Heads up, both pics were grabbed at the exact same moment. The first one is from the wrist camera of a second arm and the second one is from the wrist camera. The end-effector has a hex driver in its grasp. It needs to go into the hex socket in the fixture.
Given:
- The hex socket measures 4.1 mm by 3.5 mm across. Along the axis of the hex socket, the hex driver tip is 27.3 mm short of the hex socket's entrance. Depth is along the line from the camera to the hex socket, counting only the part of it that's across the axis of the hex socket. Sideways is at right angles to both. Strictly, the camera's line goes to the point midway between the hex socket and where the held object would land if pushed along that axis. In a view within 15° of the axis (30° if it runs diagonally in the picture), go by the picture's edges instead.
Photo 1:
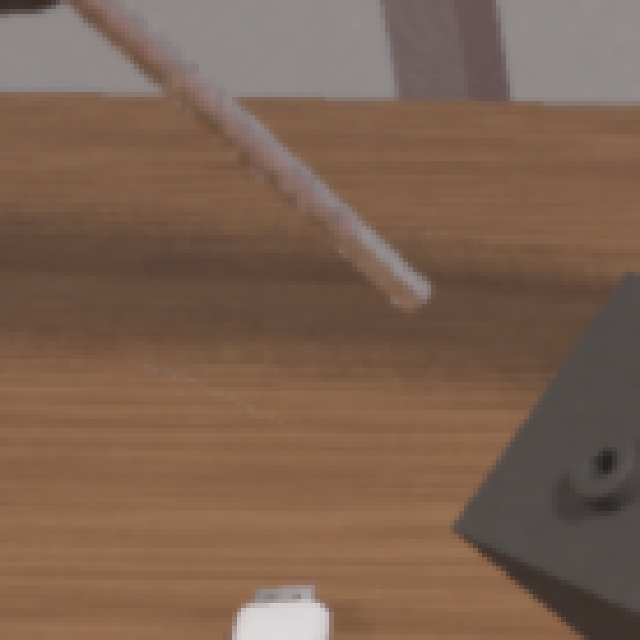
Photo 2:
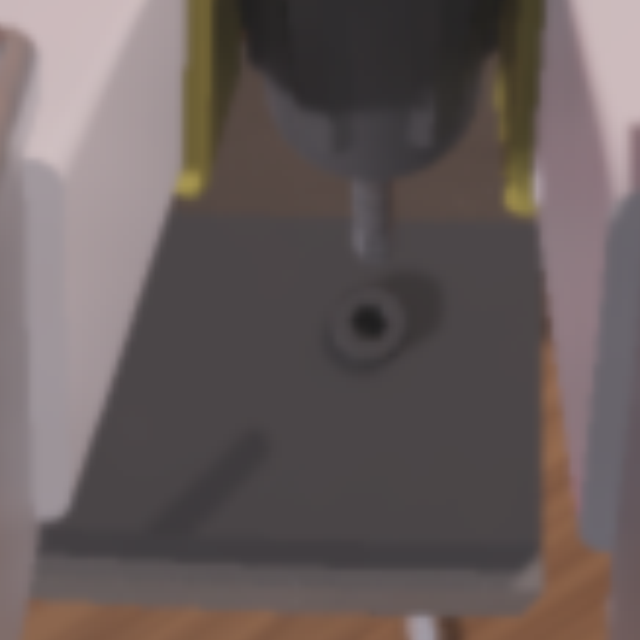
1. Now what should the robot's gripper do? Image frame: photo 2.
It's lined up and straight, so slide it straight in.
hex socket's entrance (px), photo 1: [599, 463]
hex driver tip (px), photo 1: [416, 298]
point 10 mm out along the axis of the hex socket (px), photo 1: [538, 406]
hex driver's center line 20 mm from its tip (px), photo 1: [260, 152]
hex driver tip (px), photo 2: [375, 249]
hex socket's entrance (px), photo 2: [370, 321]
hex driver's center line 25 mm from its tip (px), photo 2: [374, 164]
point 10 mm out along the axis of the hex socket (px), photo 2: [370, 298]
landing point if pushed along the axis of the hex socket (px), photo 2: [373, 317]
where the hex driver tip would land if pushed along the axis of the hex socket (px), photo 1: [595, 466]
